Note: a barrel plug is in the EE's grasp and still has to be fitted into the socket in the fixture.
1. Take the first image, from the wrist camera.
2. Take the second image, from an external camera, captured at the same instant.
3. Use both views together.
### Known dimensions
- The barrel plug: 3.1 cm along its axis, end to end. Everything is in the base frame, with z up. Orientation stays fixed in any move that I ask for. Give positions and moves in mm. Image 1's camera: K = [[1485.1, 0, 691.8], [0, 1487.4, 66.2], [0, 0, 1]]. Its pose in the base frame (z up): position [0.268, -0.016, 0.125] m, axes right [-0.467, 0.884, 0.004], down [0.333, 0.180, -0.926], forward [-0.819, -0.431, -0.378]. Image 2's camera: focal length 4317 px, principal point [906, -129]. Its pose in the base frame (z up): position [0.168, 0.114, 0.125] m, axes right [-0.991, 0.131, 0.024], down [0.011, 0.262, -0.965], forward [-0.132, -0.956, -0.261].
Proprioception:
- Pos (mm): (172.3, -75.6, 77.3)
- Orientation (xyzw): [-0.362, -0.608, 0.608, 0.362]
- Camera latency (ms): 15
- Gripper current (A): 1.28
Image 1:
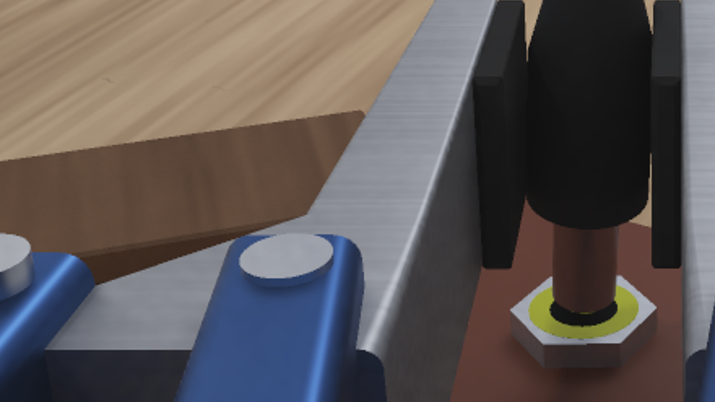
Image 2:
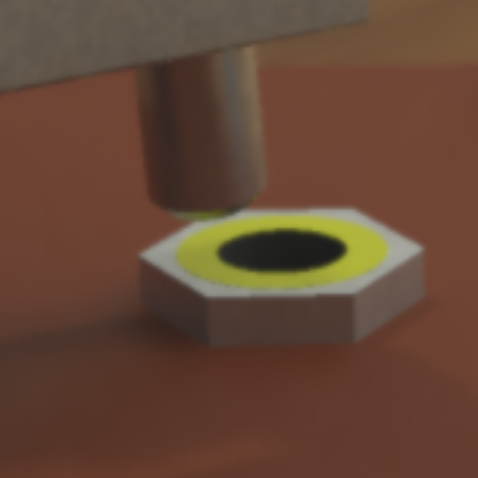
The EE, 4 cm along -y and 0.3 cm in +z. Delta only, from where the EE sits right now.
(0.0, -40.0, 3.0)
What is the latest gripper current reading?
1.28 A
